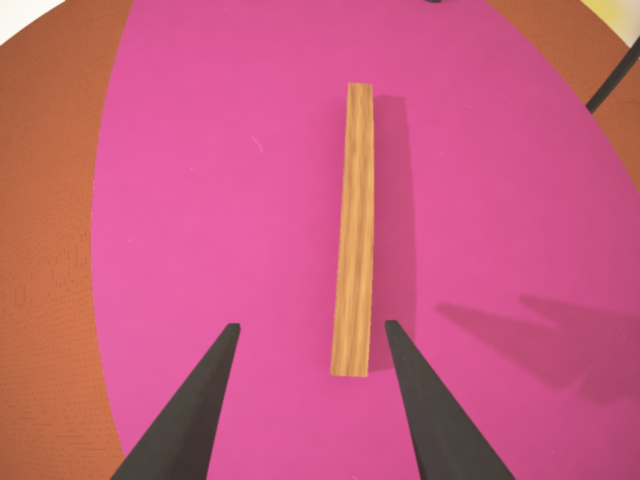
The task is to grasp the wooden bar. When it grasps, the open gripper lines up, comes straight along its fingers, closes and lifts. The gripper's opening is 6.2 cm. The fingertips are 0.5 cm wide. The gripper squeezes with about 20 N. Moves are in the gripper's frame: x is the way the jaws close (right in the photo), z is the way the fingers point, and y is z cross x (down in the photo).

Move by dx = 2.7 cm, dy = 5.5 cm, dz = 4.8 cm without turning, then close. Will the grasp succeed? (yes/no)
yes

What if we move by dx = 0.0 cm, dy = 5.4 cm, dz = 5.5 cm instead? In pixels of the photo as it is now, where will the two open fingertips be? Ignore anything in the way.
(268, 345) and (362, 343)

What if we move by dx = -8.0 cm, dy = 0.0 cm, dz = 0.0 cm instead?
(96, 316) and (202, 325)

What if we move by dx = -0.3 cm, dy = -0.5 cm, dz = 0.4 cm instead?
(234, 311) and (376, 308)

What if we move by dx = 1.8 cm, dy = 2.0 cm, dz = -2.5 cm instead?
(281, 402) and (433, 393)
